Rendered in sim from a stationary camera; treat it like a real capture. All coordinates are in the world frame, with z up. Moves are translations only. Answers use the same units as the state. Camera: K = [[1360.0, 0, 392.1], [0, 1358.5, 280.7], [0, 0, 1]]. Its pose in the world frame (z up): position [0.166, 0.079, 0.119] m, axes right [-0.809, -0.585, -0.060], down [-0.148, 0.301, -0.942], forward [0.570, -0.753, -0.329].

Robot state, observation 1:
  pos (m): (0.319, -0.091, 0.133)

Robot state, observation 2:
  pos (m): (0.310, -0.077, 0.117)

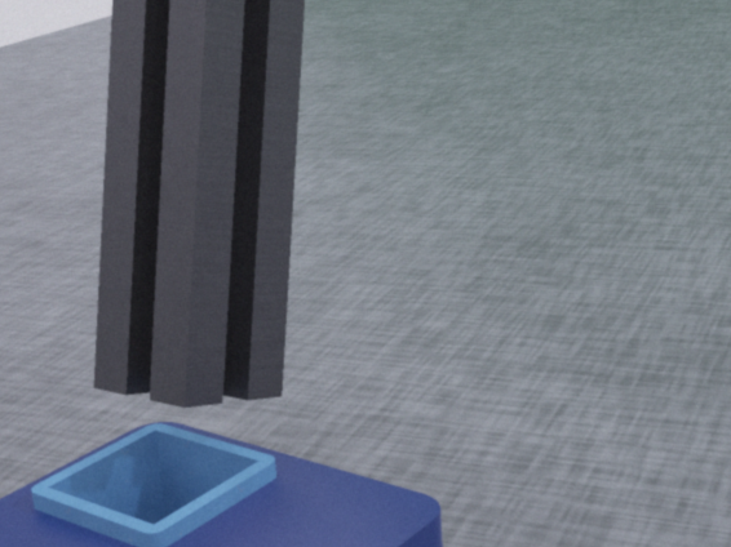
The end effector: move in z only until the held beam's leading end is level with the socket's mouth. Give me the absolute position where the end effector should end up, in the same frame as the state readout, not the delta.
(0.310, -0.077, 0.109)

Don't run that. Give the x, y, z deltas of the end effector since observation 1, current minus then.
(-0.009, 0.014, -0.016)
